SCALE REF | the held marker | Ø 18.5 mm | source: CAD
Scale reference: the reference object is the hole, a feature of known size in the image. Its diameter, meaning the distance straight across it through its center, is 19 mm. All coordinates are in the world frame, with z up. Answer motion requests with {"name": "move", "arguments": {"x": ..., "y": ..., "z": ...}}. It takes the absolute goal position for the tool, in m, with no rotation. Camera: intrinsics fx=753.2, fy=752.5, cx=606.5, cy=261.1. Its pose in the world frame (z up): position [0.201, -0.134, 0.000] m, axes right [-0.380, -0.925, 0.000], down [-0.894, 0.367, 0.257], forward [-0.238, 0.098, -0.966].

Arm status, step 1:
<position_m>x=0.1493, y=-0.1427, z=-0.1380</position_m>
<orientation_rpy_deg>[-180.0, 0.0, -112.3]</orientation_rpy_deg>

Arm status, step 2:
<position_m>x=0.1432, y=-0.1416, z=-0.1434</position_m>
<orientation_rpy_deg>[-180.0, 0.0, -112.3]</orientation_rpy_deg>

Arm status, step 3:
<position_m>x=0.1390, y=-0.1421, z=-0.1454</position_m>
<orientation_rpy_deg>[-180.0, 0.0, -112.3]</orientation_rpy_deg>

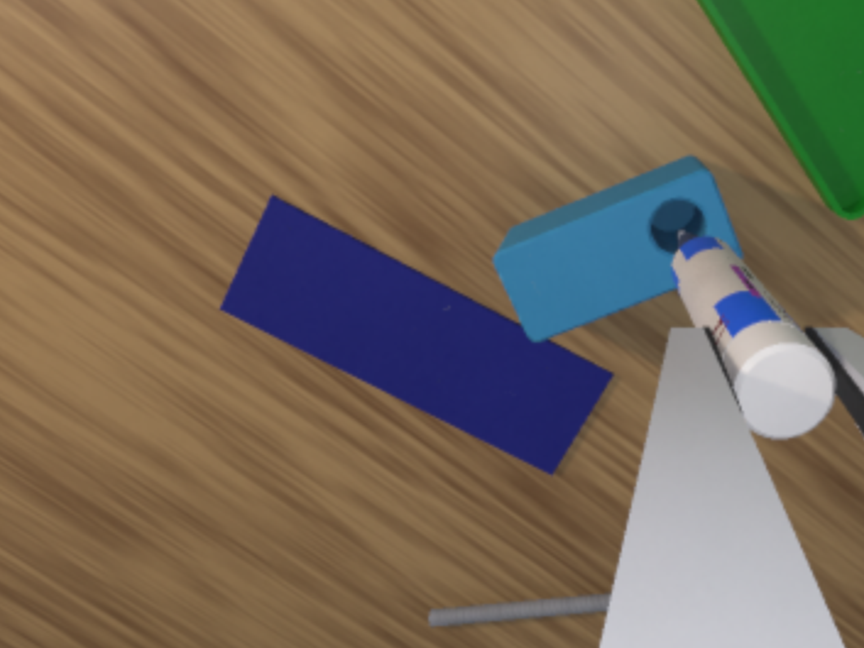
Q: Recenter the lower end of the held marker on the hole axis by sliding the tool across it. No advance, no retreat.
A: {"name": "move", "arguments": {"x": 0.1391, "y": -0.1420, "z": -0.1454}}
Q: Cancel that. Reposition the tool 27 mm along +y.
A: {"name": "move", "arguments": {"x": 0.1390, "y": -0.1151, "z": -0.1454}}
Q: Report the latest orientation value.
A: [-180.0, 0.0, -112.3]
